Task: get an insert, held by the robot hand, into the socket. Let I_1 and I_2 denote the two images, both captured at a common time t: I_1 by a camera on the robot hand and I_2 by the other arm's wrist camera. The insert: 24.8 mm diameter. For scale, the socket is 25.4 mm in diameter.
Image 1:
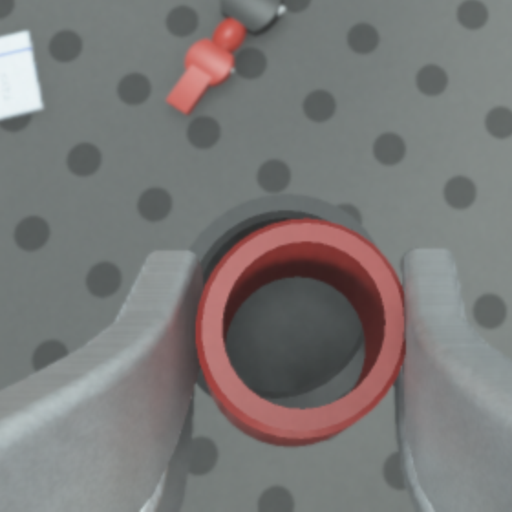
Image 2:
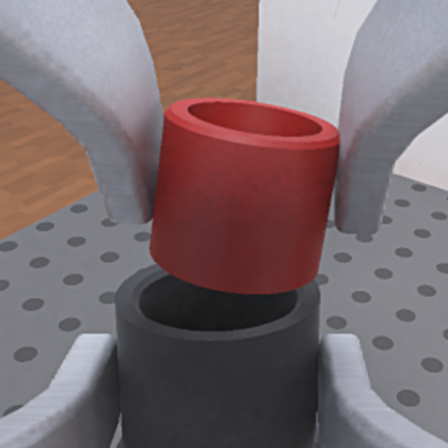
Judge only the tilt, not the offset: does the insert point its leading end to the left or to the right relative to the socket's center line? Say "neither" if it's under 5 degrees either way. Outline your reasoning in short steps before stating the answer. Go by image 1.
Leading end at (295, 347)
20 mm back along its center line: (304, 323)
If it were straight, that would be at (280, 322)
The difference has a component of 24.0 px to the right
At about 8.61 px/mm, that's 24.0 / 8.61 = 2.8 mm
Its back end leans asin(2.8 / 20) = 8° that way, so its leading end points to the left
=> left
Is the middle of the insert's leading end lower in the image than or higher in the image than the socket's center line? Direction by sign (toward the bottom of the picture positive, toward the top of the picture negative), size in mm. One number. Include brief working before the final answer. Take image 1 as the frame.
Leading end at (295, 347), socket at (280, 300)
Gap along the axis ≈ 9.5 mm
Pushed straight in, it lands at (301, 357)
Its miss has a component of 57.0 px toward the bottom of the picture
Scale that way ≈ 7.08 px/mm
Offset = 57.0 / 7.08 = 8.1 mm
=> 8.1
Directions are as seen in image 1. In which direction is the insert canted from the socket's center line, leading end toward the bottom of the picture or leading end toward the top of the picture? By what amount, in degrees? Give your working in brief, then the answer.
Leading end at (295, 347)
20 mm back along its center line: (304, 323)
If it were straight, that would be at (280, 322)
The difference has a component of 0.6 px toward the bottom of the picture
At about 8.87 px/mm, that's 0.6 / 8.87 = 0.1 mm
Its back end leans asin(0.1 / 20) = 0° that way
=> 0 degrees
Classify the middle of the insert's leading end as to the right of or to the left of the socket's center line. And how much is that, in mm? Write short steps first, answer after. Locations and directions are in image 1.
Leading end at (295, 347), socket at (280, 300)
Gap along the axis ≈ 9.5 mm
Pushed straight in, it lands at (301, 357)
Its miss has a component of 24.4 px to the right
Scale that way ≈ 6.86 px/mm
Offset = 24.4 / 6.86 = 3.6 mm
=> right, 3.6 mm
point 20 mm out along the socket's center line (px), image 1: (264, 270)
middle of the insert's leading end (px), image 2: (235, 255)
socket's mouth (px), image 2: (219, 291)
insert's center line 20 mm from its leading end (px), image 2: (254, 123)
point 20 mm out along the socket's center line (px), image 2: (217, 171)
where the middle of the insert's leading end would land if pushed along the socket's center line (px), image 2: (235, 314)
